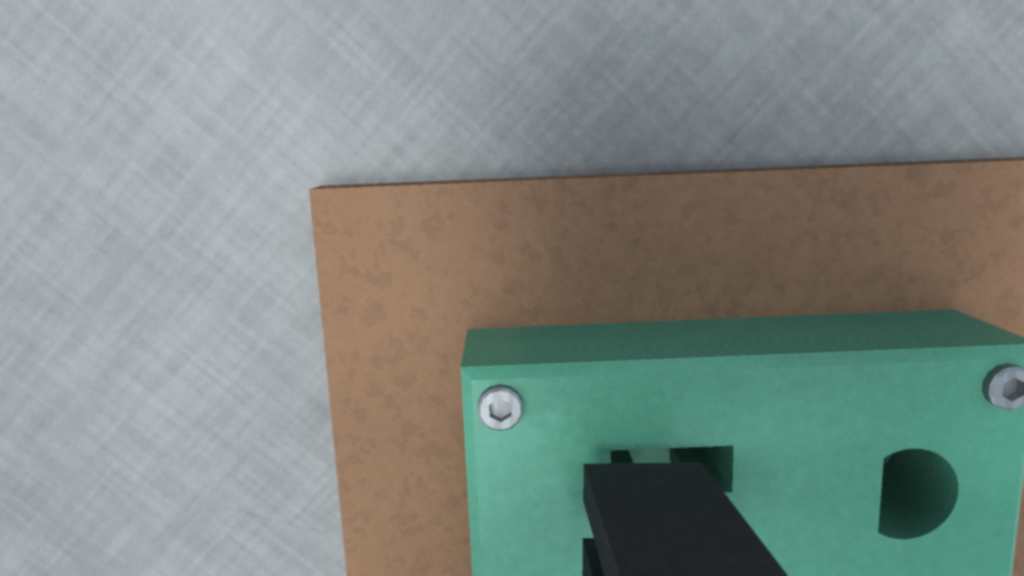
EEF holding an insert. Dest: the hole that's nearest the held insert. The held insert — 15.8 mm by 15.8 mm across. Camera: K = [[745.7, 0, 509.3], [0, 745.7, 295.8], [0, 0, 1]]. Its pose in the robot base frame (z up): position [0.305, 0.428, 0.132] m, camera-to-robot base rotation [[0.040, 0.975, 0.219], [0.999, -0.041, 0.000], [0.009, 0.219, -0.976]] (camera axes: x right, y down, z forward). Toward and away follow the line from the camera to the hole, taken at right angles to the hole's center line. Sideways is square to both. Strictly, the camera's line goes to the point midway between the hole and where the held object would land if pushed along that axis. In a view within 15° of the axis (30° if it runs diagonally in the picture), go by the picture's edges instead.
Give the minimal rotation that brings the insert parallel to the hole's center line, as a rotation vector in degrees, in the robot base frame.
[1, 5, 0]
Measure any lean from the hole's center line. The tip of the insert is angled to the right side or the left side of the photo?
It is angled to the left side.
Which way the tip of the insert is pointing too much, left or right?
It points too much to the left.
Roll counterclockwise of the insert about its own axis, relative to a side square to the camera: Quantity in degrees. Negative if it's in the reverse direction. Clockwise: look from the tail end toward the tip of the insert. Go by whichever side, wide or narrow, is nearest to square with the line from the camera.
-24
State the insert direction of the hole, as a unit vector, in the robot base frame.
[0.00, 0.00, -1.00]
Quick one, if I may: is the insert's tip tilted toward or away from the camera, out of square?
Away
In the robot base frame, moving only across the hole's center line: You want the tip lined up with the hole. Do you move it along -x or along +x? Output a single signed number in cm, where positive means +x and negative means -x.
0.33
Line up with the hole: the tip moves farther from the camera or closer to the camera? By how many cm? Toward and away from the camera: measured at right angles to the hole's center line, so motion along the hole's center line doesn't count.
Farther, 0.52 cm
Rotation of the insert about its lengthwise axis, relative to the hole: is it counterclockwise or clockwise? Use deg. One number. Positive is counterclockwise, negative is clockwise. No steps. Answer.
-2
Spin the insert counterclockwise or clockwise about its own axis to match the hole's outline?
Counterclockwise
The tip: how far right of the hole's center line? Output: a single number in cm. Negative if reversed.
-0.48
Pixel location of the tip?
(641, 519)
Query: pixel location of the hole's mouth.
(671, 504)
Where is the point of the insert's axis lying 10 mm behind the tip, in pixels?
(657, 554)
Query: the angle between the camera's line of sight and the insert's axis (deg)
26°
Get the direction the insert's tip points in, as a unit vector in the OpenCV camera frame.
[-0.02, -0.13, 0.99]
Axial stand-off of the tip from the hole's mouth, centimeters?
0.97 cm
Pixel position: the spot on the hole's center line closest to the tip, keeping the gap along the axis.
(687, 539)
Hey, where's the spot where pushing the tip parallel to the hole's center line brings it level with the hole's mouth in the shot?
(629, 485)
